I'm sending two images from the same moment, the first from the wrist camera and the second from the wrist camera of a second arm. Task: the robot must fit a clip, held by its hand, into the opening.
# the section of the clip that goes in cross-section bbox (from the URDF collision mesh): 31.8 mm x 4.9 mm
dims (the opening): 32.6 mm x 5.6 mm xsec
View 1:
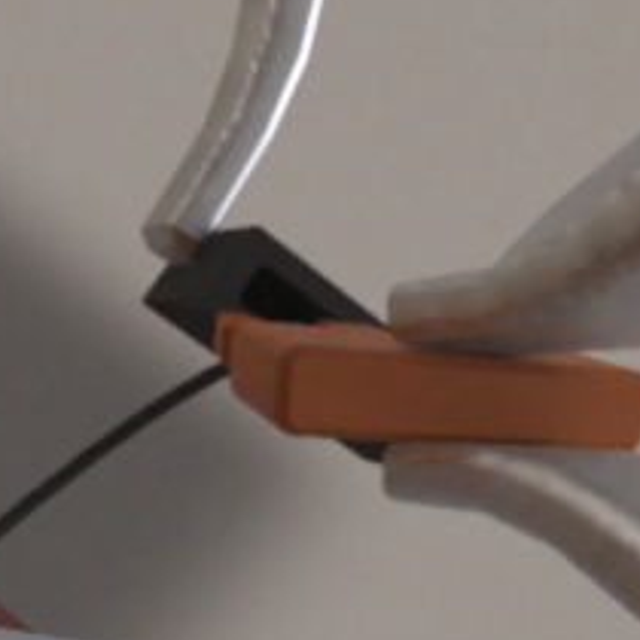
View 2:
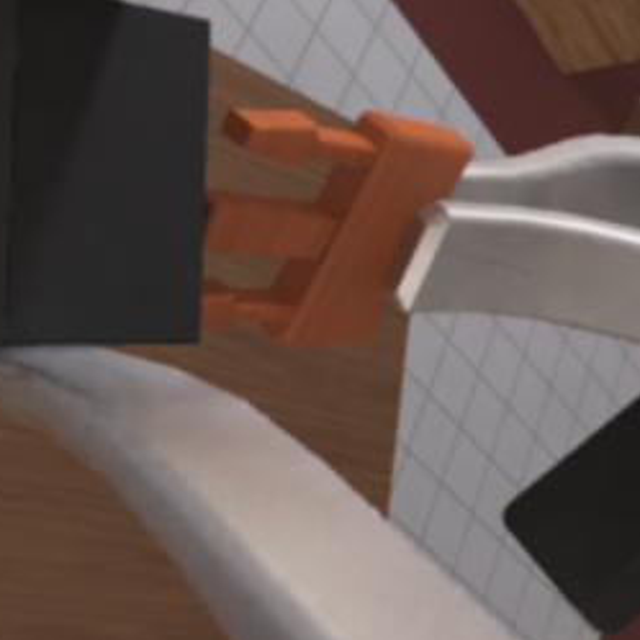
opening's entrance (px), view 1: (357, 362)
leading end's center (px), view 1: (339, 343)
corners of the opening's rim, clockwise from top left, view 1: (262, 261), (467, 418), (444, 454), (234, 300)
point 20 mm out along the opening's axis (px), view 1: (423, 372)
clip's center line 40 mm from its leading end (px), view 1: (459, 395)
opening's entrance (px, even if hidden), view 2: (175, 182)
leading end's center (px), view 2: (193, 218)
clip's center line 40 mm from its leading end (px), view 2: (384, 236)
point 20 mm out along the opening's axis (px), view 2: (293, 194)
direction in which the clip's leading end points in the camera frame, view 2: [-0.72, -0.05, -0.69]
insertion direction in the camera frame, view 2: [-0.79, -0.04, -0.61]
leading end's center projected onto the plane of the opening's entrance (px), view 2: (174, 217)
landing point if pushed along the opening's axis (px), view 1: (330, 342)

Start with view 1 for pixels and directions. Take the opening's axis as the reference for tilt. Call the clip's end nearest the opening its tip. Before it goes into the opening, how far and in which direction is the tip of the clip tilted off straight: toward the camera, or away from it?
3.4° away from the camera

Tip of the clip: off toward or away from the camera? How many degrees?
Away, 3.4°

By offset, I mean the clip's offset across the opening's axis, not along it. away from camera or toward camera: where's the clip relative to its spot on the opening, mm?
toward camera, 3.7 mm

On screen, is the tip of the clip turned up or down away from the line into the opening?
up

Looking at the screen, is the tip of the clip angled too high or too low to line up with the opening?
Too high

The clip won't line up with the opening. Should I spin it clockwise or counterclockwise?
Spin it 31.9° clockwise.
